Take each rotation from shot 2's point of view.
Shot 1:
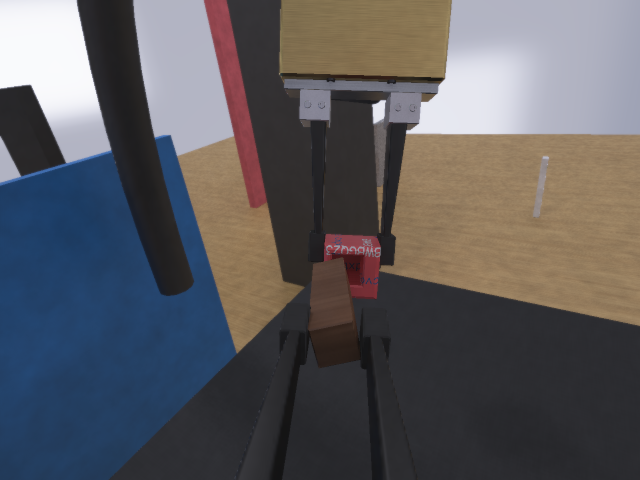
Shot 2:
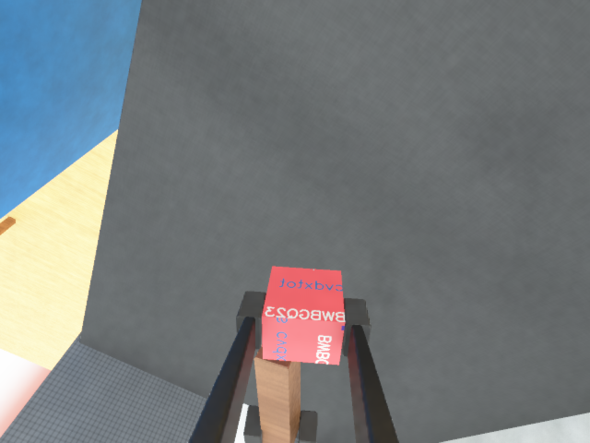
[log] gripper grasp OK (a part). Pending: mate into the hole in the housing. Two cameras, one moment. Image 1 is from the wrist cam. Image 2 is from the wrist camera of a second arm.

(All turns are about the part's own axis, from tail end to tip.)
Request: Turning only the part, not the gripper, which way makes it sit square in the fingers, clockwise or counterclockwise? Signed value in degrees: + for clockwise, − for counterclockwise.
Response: -16
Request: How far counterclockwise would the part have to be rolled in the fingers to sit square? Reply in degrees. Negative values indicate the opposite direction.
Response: 16
